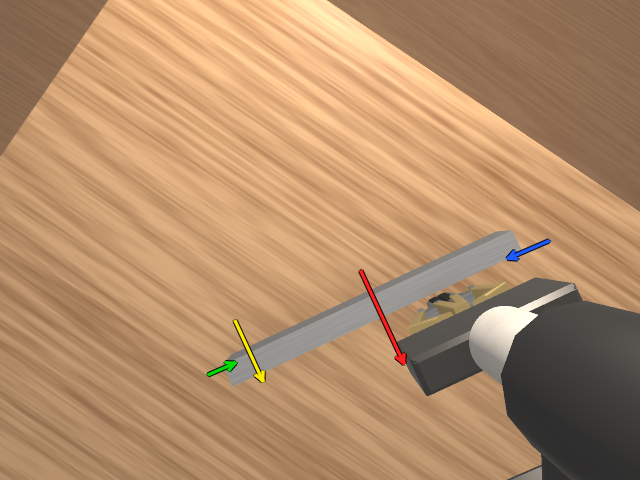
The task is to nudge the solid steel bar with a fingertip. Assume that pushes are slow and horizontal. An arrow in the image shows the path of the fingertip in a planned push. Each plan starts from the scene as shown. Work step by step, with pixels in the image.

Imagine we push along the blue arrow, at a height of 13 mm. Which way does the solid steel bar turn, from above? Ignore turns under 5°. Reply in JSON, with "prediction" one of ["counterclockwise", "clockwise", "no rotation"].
Center of mass: (370, 305)
Path: (548, 241) to (508, 258)
Looking along the push, its line passes 10 mm left of the center of mass.
The fingertip meets that side 59° from head-on, so it slides along it, and the force ends up near the center of mass.
Answer: {"prediction": "no rotation"}

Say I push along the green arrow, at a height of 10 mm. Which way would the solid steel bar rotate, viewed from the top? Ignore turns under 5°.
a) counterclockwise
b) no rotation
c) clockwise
Center of mass: (370, 305)
Path: (208, 374) to (234, 363)
The line of the push goes through the center of mass.
That leaves almost no lever to turn it.
Answer: b
